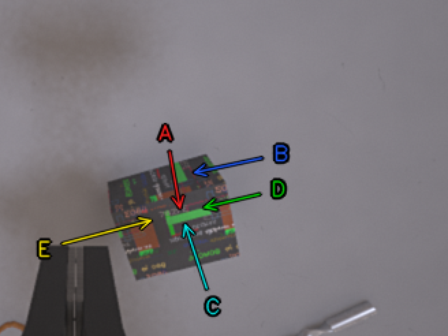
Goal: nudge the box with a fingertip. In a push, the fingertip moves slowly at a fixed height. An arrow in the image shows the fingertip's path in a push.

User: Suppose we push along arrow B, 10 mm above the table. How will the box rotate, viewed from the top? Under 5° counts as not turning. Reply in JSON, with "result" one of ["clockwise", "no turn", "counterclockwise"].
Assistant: {"result": "counterclockwise"}
